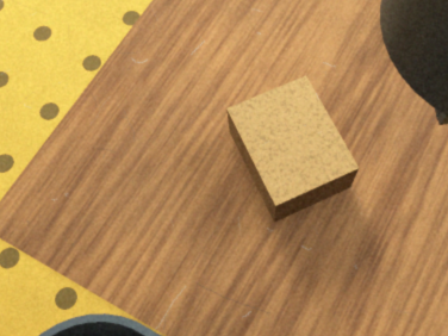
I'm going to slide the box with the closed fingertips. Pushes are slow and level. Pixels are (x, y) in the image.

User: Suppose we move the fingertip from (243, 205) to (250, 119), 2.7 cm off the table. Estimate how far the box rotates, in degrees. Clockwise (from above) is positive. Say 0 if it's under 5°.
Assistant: 19
